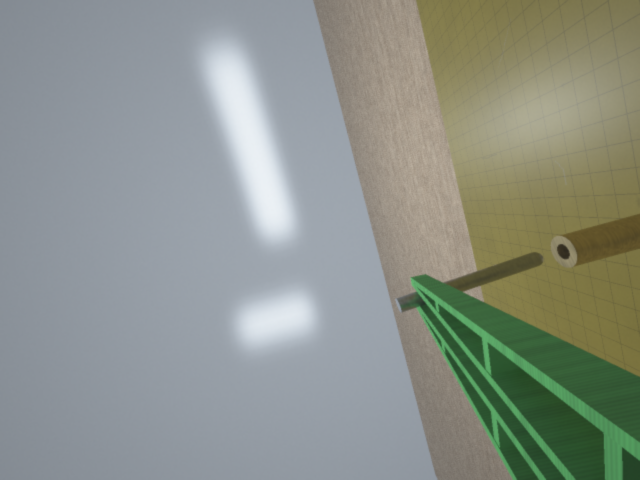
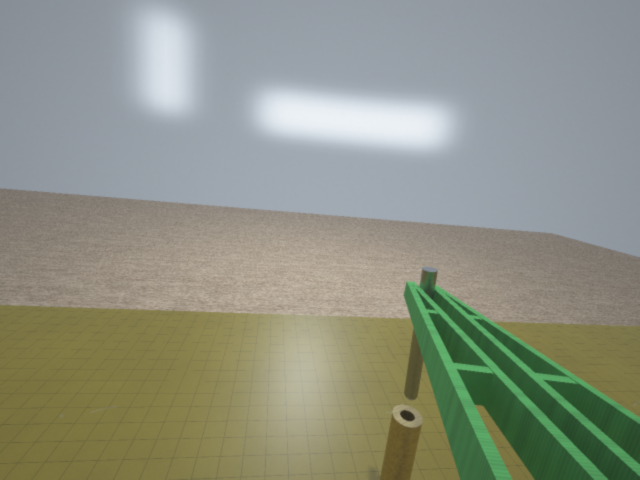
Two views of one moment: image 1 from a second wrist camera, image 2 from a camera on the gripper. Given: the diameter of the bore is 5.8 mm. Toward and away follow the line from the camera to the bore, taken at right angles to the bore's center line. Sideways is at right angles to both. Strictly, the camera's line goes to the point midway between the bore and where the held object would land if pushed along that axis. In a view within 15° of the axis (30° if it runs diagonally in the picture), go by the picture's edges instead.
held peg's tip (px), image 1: [541, 257]
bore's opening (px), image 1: [563, 251]
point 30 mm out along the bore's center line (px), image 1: [481, 274]
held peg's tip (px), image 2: [410, 398]
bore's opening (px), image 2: [407, 415]
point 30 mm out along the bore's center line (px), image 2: [420, 348]
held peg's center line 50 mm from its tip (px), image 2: [428, 279]
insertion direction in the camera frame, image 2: [-0.10, 0.97, 0.24]
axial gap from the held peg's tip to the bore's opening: 8 mm
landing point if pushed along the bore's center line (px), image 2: [406, 414]
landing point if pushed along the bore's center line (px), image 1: [562, 251]
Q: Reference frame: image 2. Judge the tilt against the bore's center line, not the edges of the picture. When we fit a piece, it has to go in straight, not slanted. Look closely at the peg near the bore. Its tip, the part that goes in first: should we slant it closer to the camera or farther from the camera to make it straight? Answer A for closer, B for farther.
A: A
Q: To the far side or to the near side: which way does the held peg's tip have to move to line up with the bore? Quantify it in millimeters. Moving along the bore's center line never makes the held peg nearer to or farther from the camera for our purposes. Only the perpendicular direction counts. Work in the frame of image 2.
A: 0 mm
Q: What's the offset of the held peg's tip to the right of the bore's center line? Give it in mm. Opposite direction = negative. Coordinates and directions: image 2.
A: 0
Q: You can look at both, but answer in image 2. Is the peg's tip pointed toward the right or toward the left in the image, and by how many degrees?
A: Toward the right, 2°
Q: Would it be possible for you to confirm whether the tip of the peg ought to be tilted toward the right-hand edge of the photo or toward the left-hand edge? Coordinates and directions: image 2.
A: It ought to be tilted toward the left-hand edge.
